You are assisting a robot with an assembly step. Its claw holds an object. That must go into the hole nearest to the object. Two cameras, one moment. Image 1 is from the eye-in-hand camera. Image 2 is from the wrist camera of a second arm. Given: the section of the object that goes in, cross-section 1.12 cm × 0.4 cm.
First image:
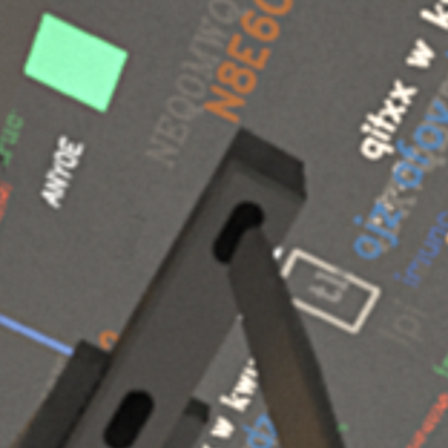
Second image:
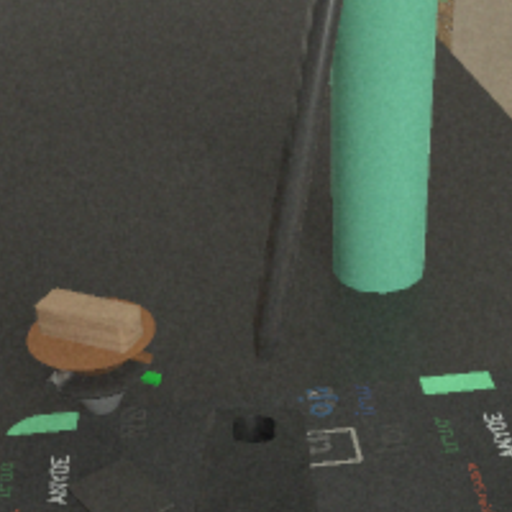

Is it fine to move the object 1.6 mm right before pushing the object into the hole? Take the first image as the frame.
Not yet. That move goes the wrong way. Tilt the object's back end 8° left and 5° up in the image, pivoting on its leading end. Twist it 4° clockwise, as seen from its back end. Move the object 1.6 mm left. Then guide it straight in.
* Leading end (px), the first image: (244, 248)
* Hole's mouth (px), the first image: (238, 233)
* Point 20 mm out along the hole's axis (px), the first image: (234, 260)
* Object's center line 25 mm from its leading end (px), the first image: (262, 299)
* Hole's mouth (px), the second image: (254, 428)
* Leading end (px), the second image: (262, 354)
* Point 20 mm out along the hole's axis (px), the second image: (254, 303)
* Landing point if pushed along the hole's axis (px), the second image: (262, 426)
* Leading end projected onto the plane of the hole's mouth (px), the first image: (246, 232)
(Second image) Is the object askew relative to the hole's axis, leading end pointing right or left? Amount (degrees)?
Left, 10°
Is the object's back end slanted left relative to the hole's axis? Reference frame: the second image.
No
